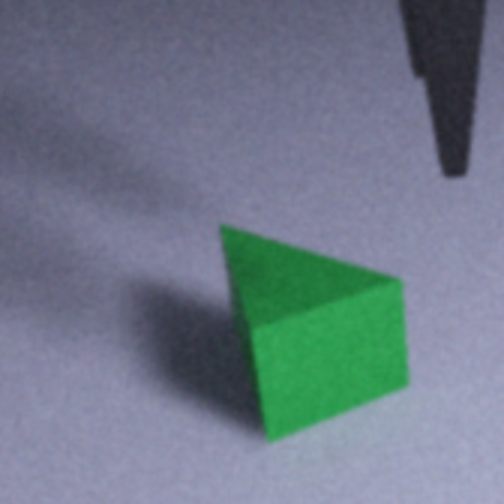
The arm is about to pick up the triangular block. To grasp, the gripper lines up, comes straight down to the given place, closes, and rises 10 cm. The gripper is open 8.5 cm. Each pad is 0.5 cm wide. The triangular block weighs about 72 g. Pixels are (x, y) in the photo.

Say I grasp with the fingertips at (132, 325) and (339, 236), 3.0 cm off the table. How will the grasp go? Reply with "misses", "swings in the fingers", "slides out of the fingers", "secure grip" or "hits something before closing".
secure grip
